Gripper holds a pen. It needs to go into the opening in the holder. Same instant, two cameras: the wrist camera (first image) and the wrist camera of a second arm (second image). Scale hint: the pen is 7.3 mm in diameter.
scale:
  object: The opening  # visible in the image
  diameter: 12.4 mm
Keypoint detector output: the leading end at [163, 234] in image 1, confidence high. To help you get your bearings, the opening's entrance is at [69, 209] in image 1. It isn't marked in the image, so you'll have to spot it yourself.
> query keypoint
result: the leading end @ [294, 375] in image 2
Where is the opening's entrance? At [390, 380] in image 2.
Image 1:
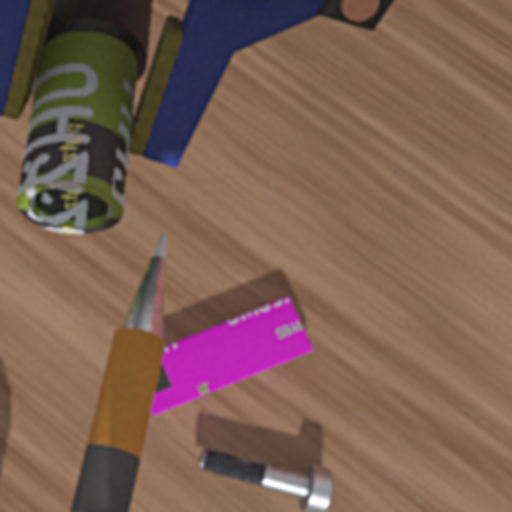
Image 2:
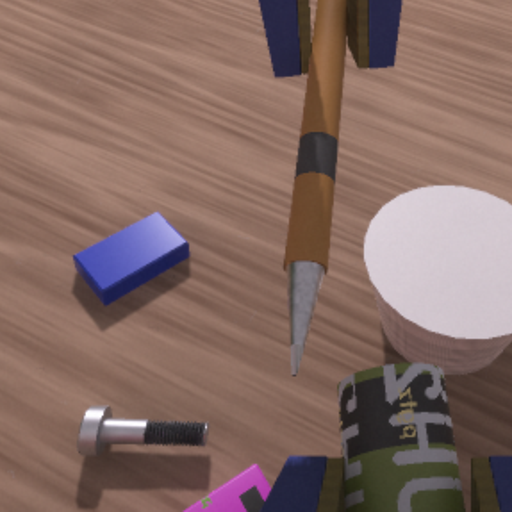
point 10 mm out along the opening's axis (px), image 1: [61, 269]
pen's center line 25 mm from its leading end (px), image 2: [310, 224]
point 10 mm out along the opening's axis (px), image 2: [383, 315]
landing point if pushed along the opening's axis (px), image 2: [294, 391]
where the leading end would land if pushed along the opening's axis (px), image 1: [164, 220]
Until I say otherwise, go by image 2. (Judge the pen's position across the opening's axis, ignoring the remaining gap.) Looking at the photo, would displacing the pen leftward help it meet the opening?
No
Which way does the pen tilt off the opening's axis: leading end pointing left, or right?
left
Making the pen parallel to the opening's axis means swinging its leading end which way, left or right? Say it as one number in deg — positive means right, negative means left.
8
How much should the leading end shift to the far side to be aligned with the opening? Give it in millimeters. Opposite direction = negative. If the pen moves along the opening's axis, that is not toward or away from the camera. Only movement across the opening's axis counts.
1
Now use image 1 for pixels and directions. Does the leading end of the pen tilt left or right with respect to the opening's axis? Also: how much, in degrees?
8° right
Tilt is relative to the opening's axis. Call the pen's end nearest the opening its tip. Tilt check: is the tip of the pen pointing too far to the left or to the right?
right
